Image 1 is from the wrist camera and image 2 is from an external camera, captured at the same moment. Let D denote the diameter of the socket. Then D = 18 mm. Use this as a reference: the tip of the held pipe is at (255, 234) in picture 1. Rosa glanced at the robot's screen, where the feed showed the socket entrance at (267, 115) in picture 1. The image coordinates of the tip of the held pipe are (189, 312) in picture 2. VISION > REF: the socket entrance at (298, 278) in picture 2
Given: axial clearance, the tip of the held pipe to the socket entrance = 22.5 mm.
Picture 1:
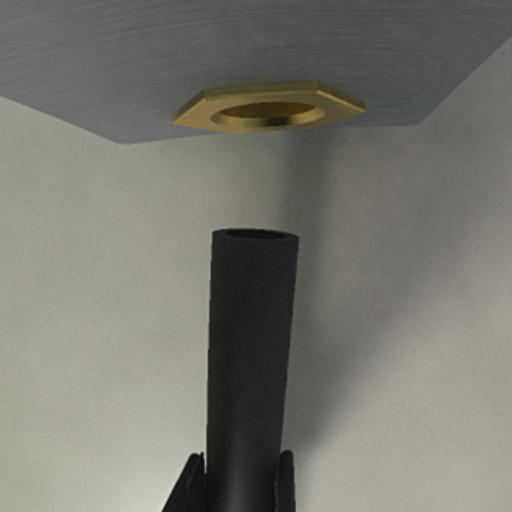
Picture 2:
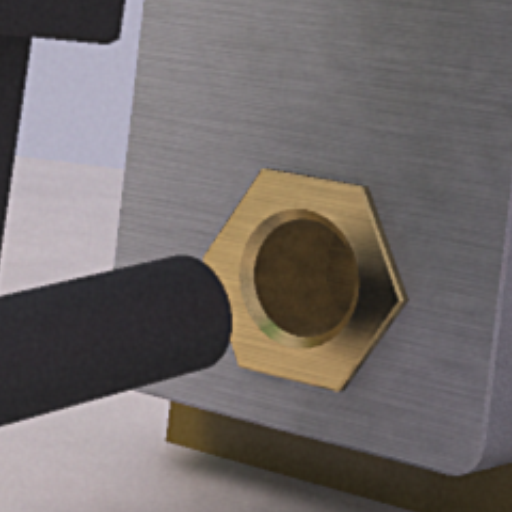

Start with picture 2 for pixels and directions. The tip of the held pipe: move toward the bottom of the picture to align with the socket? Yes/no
no
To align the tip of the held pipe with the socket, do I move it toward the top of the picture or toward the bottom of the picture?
up
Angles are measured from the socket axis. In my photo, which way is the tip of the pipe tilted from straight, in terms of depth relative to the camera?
Toward the camera
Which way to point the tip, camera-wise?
Away from the camera.
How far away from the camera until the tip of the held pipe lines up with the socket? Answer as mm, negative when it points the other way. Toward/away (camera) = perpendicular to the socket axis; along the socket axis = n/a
-5
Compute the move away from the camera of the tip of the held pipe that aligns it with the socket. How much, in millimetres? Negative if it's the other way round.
-5
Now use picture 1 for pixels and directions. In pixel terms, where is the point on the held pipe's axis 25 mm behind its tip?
(248, 353)
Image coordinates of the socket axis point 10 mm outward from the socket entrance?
(270, 167)
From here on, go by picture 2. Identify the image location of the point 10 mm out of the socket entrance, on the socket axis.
(261, 281)
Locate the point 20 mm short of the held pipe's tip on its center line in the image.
(90, 337)
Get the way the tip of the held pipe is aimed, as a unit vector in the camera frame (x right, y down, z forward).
[0.75, -0.10, 0.66]
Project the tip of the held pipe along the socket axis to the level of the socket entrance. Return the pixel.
(273, 303)
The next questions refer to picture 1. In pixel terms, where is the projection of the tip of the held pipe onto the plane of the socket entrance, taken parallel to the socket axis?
(249, 122)
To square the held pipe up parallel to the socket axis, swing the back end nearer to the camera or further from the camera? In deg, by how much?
9° nearer
